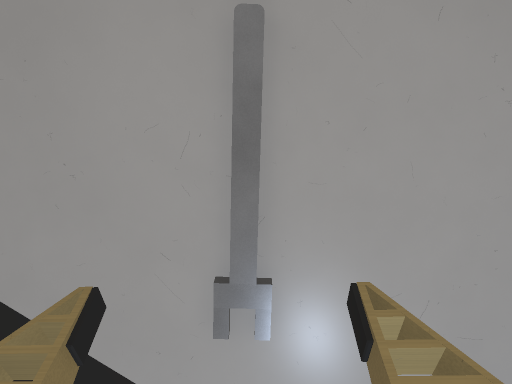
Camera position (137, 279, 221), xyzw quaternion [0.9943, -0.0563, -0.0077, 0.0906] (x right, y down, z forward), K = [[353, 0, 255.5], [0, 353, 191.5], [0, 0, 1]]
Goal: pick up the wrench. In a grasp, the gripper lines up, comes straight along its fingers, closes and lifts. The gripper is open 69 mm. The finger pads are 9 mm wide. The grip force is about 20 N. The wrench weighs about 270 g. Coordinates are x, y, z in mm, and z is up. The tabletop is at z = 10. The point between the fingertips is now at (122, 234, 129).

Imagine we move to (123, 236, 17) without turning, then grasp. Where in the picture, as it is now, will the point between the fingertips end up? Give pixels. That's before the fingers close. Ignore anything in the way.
(243, 203)

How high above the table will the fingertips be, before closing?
7 mm

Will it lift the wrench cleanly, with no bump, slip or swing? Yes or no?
Yes

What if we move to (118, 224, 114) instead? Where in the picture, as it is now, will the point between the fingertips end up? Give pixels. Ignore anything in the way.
(220, 305)

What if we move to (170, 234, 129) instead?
(394, 277)

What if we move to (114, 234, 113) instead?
(205, 274)

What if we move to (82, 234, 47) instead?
(161, 228)
